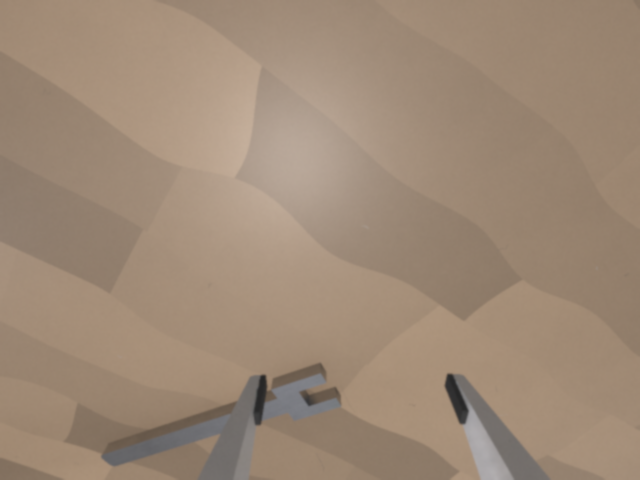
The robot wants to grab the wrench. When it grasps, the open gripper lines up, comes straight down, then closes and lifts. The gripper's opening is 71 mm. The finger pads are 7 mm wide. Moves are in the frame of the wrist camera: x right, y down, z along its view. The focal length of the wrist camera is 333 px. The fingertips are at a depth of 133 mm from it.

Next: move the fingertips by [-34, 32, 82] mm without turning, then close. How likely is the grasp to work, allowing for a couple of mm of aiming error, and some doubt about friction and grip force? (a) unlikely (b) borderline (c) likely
a
